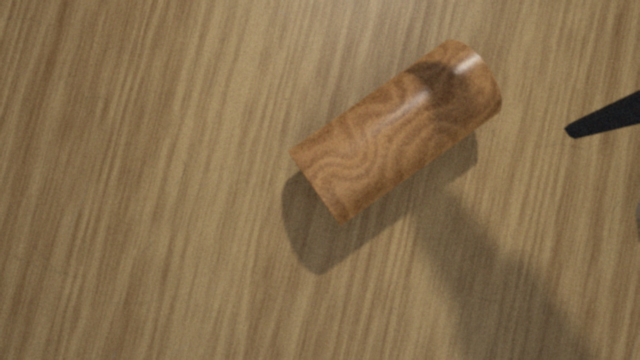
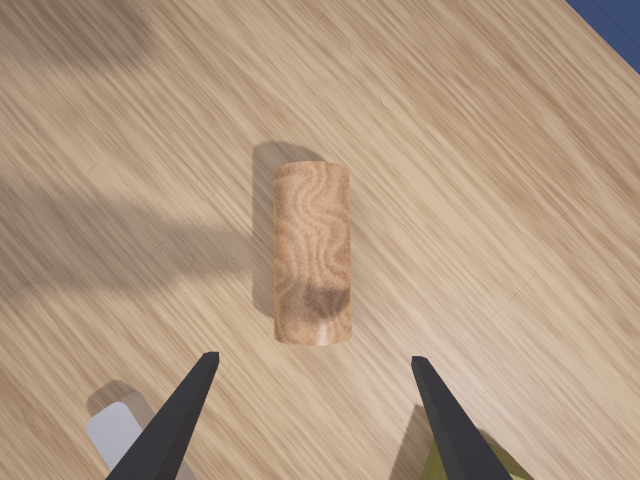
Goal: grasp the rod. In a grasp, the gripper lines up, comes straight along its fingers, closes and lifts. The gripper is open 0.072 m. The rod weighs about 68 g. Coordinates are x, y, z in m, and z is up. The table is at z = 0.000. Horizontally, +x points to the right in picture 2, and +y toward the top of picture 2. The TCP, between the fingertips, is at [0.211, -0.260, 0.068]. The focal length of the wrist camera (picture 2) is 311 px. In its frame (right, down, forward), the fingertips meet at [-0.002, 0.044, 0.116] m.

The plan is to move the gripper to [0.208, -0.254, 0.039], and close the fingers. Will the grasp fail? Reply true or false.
true
